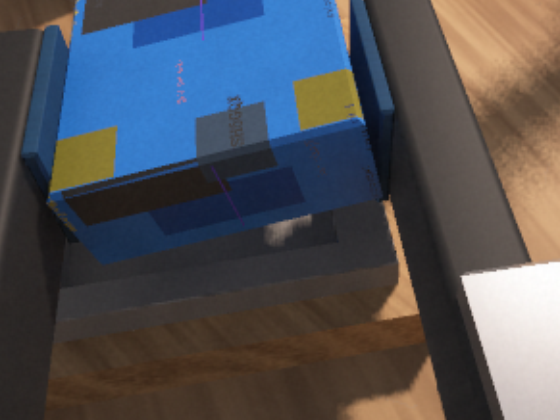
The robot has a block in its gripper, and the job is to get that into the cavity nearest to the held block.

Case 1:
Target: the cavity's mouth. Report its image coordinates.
(194, 158)

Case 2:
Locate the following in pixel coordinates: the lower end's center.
(234, 127)

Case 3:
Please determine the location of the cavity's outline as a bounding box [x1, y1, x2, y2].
[54, 57, 338, 289]

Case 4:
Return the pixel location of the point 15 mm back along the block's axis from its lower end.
(208, 72)

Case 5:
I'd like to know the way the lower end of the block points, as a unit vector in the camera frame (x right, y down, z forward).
[0.18, 0.62, 0.76]

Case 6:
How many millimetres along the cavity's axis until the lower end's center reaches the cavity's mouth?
18 mm

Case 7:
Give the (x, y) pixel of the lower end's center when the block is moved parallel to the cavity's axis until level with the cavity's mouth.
(248, 185)

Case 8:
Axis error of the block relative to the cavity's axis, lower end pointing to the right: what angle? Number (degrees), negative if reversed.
8

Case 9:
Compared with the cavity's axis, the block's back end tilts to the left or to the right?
left

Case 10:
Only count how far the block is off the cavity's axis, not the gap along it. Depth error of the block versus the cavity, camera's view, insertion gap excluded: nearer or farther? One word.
nearer

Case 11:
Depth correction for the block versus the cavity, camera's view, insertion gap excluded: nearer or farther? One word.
farther

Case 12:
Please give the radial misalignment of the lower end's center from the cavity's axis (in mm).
14
